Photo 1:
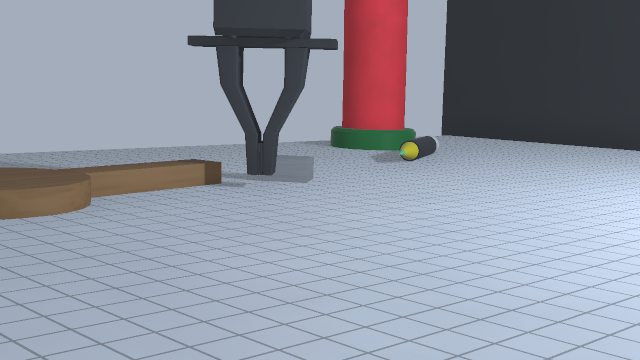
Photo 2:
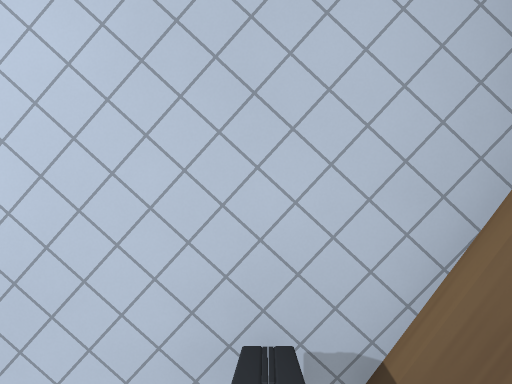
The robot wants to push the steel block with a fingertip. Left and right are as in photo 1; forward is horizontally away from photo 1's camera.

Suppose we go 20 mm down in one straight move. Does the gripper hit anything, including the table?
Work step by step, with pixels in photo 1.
Path of the gripper's tip: (261, 173) to (260, 204)
Height above the table: 9 mm to -11 mm
After 10 mm, a finger hits the table at (257, 189).
Answer: Yes.
